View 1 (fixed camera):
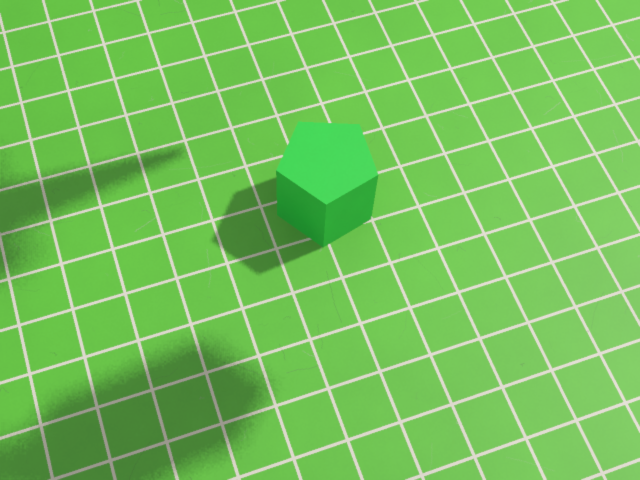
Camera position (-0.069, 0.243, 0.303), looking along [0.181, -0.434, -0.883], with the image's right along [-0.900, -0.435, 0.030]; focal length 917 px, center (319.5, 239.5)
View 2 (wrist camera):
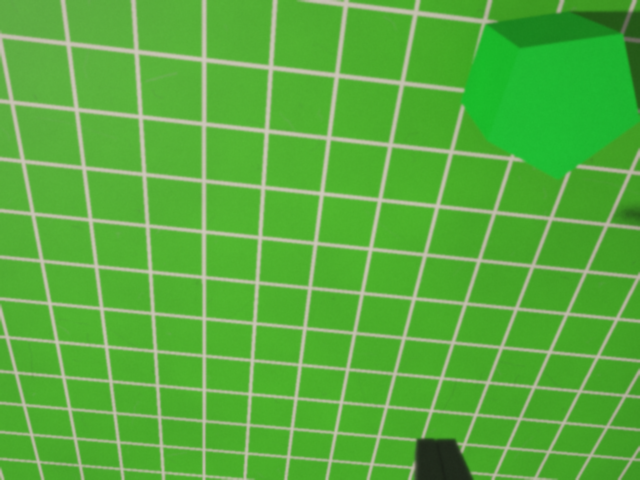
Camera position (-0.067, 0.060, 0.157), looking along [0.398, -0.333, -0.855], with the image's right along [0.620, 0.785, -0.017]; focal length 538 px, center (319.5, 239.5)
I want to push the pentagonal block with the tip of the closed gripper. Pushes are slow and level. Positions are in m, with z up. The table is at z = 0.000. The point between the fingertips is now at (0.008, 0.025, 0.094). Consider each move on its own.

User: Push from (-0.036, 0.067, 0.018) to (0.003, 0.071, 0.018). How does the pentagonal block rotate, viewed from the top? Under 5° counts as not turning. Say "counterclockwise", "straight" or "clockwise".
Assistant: counterclockwise

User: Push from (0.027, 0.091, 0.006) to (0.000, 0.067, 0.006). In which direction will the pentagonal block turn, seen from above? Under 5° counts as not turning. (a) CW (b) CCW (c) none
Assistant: a

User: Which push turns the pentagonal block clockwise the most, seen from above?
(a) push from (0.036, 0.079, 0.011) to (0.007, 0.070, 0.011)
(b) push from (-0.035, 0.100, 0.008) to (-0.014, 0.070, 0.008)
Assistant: (a)

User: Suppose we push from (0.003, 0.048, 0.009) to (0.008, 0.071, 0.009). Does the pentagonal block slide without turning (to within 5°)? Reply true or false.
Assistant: false

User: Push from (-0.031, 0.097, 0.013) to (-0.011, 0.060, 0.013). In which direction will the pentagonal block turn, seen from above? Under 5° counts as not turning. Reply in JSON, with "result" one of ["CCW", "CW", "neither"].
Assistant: {"result": "CCW"}

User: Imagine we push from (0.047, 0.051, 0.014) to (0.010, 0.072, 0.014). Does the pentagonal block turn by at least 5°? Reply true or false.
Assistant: false

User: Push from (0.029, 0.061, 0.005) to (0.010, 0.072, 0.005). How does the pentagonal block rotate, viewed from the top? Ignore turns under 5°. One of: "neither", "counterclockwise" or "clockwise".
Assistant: neither
